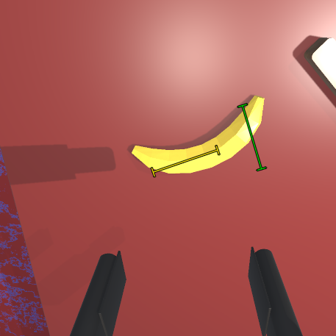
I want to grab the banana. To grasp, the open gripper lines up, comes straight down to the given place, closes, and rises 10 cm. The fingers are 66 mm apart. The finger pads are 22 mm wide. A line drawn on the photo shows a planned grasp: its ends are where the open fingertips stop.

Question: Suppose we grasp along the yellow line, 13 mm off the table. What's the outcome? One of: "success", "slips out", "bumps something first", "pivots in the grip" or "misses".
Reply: bumps something first
